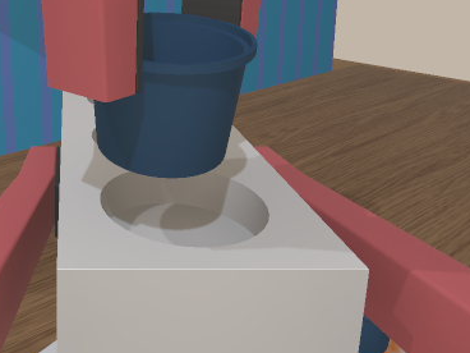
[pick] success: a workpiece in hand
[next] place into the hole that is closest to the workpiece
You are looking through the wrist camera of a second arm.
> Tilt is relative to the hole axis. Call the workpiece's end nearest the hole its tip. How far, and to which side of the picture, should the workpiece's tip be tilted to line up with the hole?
2° to the right

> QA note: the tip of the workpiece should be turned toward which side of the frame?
Right

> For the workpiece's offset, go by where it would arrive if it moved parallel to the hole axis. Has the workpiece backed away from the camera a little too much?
Yes

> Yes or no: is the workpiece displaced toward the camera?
No

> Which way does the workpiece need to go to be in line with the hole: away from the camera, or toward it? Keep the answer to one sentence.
It needs to go toward the camera.

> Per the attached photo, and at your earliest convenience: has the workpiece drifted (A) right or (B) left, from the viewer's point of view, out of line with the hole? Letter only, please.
B

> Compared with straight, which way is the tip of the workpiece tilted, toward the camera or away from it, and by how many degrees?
Away from the camera, 8°

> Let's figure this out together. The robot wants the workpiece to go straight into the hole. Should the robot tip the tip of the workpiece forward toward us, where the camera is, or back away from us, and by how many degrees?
Forward toward us, 8 degrees.

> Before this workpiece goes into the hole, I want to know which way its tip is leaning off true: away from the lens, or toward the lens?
Away from the lens
